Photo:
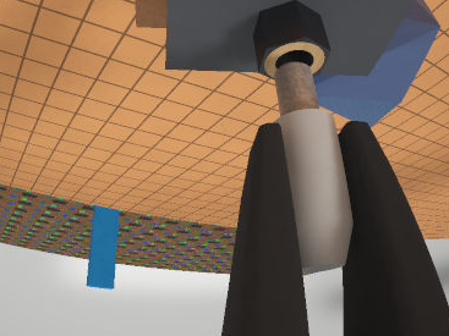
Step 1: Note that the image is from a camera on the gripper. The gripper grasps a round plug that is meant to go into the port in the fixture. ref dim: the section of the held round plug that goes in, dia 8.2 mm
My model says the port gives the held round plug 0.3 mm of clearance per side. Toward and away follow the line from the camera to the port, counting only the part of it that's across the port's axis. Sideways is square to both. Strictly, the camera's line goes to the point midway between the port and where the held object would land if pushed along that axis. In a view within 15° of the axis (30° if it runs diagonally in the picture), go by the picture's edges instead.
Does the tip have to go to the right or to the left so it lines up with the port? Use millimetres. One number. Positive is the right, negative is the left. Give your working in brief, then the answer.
Tip at (291, 69), port at (294, 62)
Gap along the axis ≈ 2.4 mm
Pushed straight in, it lands at (289, 60)
Its miss has a component of 4.2 px to the left
Scale that way ≈ 4.47 px/mm
Offset = 4.2 / 4.47 = 0.9 mm
Answer: 0.9
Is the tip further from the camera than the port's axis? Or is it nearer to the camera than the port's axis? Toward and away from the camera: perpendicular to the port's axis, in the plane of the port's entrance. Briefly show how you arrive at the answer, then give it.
Tip at (291, 69), port at (294, 62)
Gap along the axis ≈ 2.4 mm
Pushed straight in, it lands at (289, 60)
Its miss has a component of 2.6 px nearer to the camera
Scale that way ≈ 2.71 px/mm
Offset = 2.6 / 2.71 = 1.0 mm
Answer: nearer
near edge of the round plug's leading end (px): (290, 61)
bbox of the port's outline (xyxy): [275, 49, 313, 74]
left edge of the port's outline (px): (275, 66)
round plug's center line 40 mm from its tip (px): (319, 256)
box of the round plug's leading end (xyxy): [278, 61, 304, 77]
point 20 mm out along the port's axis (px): (309, 143)
